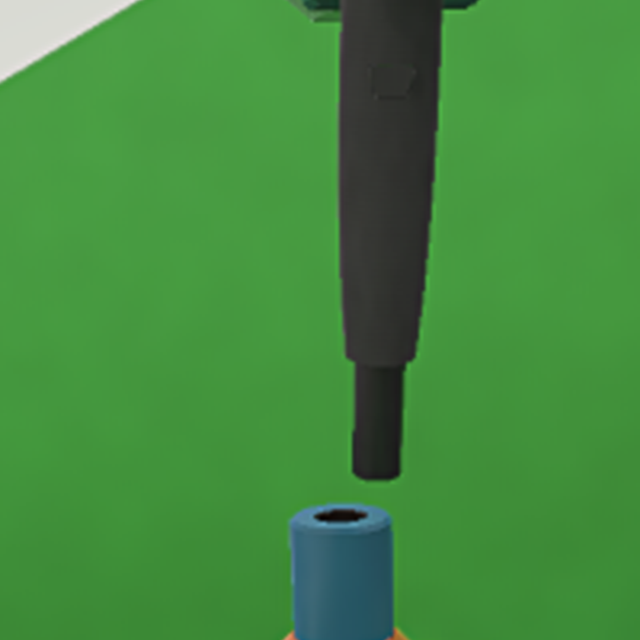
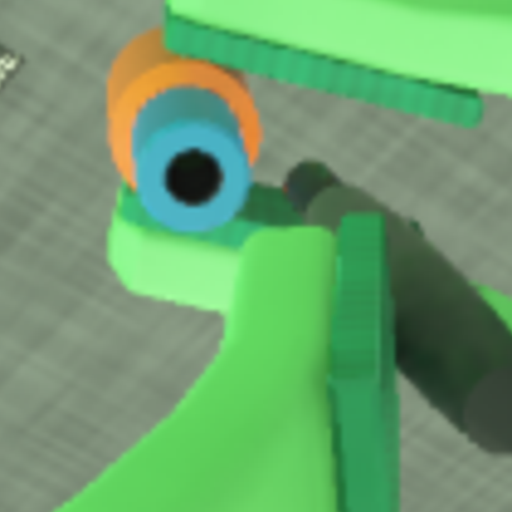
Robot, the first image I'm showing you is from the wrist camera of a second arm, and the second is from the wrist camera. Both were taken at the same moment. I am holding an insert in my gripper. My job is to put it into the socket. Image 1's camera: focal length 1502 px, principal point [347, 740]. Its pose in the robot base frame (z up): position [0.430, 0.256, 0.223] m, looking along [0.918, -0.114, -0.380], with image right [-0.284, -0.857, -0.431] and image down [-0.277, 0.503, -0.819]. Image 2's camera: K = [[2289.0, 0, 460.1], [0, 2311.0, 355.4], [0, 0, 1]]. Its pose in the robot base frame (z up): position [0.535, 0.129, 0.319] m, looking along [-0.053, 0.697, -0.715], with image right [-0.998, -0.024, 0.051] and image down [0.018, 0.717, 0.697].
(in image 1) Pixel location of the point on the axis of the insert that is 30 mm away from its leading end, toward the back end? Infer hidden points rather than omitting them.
[391, 27]

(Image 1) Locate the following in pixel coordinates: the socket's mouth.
[340, 515]

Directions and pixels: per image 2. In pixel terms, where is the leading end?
[308, 184]

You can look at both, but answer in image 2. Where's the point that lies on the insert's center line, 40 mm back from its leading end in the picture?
[488, 387]

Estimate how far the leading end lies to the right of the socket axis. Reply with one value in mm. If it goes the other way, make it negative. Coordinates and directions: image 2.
7.6

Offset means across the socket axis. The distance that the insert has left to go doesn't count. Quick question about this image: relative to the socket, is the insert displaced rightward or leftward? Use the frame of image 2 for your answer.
It's displaced rightward.

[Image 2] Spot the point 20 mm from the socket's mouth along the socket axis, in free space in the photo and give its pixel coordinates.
[211, 268]

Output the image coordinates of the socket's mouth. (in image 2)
[193, 177]

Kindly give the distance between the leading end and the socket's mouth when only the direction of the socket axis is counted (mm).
5.1 mm

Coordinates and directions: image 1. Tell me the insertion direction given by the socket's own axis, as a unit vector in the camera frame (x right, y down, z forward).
[0.03, 0.92, 0.40]

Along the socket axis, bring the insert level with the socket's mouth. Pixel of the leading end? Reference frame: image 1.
[377, 540]

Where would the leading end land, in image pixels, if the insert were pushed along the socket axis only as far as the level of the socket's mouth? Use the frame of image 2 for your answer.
[301, 164]

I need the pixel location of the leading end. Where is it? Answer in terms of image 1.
[376, 473]

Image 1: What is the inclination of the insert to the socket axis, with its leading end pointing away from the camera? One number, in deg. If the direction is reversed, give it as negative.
8
